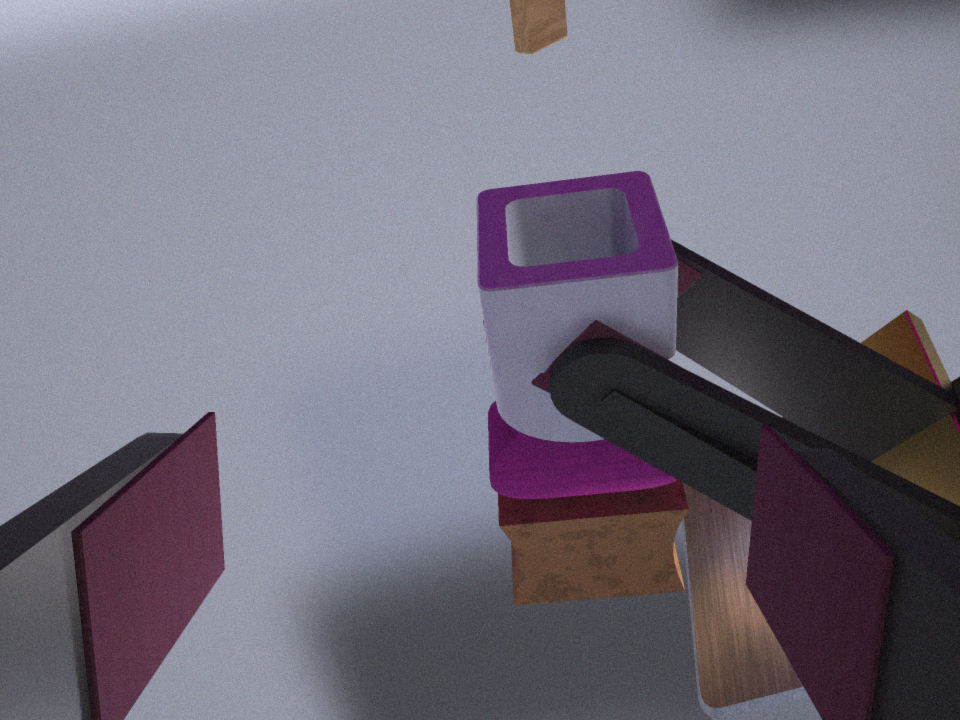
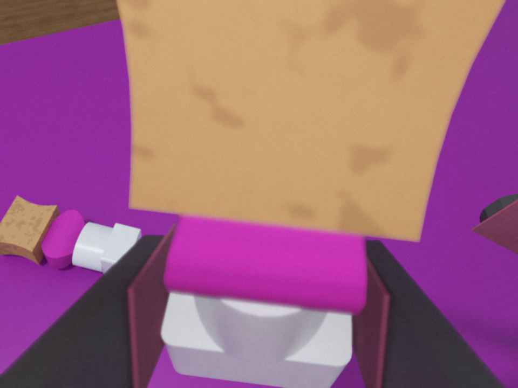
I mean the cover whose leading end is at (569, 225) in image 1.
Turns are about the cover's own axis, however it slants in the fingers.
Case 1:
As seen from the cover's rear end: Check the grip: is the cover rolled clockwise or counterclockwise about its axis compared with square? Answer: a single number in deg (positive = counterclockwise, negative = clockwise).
-4
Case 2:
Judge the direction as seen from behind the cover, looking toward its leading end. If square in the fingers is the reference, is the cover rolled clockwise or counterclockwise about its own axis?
clockwise
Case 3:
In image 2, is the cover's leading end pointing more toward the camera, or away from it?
away
